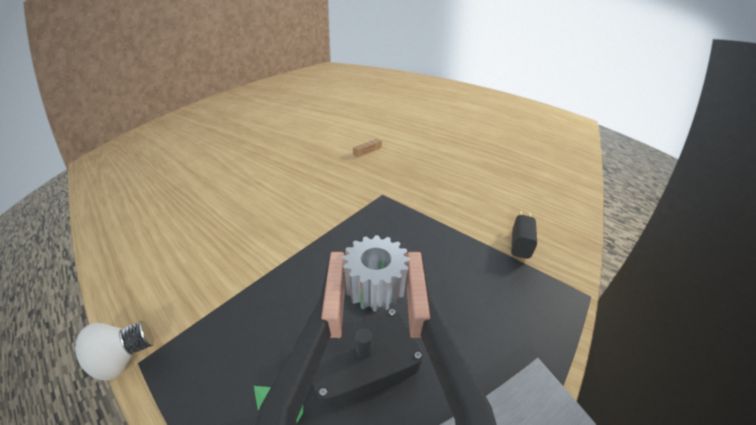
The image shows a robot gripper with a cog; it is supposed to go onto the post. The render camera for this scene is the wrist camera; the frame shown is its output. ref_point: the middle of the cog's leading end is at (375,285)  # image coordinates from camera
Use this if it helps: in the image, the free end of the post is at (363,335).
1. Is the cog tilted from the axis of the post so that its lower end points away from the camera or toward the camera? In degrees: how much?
0 deg

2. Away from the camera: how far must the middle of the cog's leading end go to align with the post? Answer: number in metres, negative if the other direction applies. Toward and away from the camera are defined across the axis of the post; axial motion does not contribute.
+0.006
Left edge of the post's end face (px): (355,335)
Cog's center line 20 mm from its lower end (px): (376,260)
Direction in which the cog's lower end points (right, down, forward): [-0.01, 0.80, 0.60]
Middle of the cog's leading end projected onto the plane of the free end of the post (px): (375,342)
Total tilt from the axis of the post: 1 deg
